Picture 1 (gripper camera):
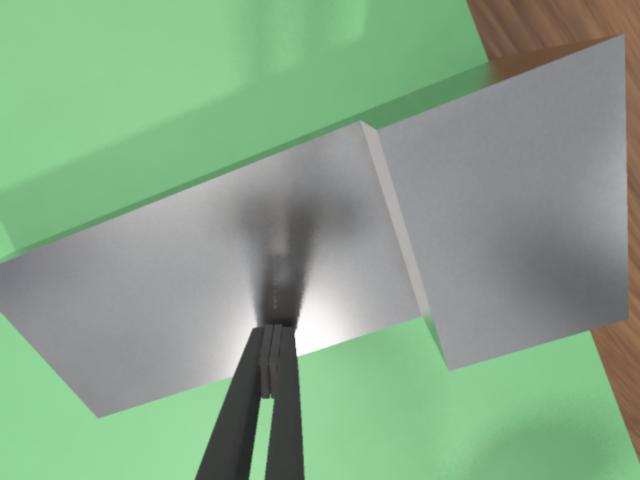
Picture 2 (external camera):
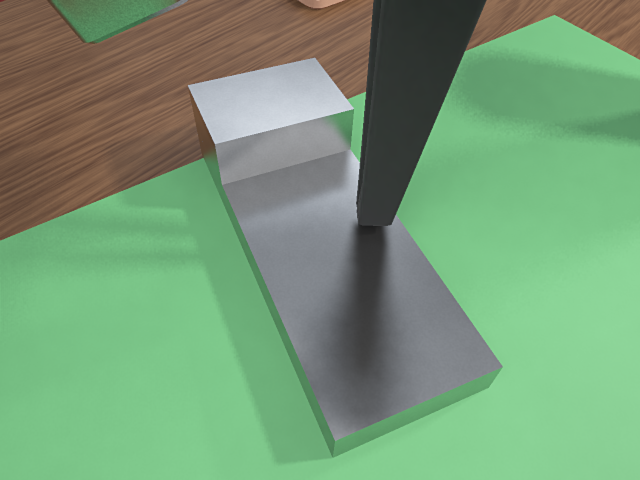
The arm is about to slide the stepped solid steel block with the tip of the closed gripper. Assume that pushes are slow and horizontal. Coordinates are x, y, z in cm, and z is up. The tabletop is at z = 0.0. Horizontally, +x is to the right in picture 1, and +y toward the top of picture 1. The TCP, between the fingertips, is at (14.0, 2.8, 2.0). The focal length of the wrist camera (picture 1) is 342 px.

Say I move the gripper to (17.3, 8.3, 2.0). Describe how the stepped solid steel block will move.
It slides along with almost no turn.

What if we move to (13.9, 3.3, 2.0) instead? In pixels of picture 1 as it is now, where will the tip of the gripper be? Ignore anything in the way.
(271, 327)

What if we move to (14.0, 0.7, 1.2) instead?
(280, 376)
